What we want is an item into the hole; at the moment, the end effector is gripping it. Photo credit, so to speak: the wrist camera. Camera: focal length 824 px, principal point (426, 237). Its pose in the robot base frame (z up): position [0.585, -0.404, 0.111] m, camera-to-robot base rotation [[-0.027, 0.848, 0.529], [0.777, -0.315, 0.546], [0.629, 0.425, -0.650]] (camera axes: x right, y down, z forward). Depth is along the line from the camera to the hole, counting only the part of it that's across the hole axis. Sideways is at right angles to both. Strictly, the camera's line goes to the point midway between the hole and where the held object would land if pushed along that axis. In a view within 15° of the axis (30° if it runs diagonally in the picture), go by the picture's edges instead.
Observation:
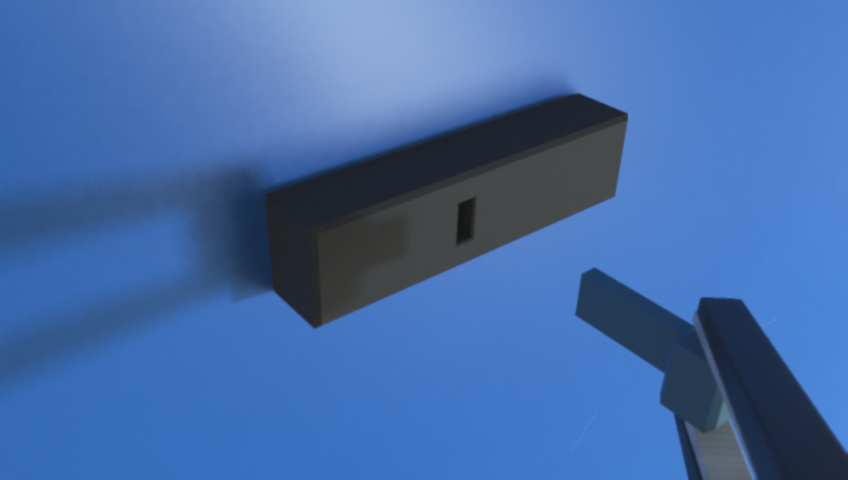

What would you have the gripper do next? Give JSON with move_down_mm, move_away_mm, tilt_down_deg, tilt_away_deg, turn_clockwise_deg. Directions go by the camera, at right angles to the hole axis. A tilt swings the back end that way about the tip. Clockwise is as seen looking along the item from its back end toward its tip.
{"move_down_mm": 0.7, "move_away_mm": -0.6, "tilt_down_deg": 0, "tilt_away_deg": 0, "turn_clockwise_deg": 0}
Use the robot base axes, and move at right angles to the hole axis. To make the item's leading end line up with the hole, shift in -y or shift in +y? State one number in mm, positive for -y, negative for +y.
0.9
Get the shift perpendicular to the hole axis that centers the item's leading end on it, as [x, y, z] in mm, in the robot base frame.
[0.1, -0.9, 0.0]
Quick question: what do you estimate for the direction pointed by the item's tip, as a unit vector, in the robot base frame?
[0.00, 0.00, -1.00]
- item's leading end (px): (584, 291)
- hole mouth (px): (466, 222)
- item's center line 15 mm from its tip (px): (659, 337)
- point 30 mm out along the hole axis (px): (588, 298)
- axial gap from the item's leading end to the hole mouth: 28.4 mm
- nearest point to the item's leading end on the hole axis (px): (581, 293)
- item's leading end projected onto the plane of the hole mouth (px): (469, 220)
